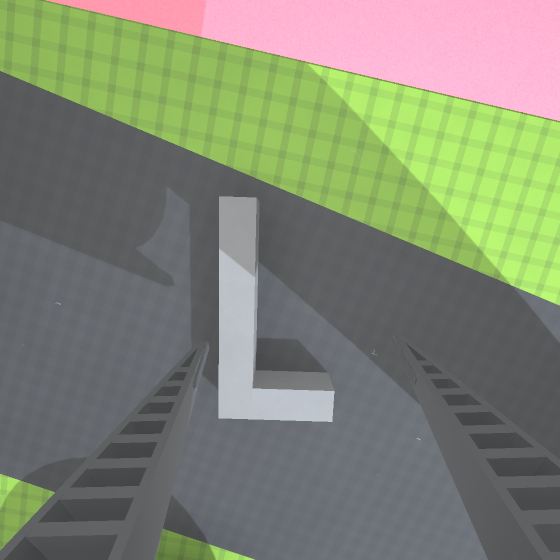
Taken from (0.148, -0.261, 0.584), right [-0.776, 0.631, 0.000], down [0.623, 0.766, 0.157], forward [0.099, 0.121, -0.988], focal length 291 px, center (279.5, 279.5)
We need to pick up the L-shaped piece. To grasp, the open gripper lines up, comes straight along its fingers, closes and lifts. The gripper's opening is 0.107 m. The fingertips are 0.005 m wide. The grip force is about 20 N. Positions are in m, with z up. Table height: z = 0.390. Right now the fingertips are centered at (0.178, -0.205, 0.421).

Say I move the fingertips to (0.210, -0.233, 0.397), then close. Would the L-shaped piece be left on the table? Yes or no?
No
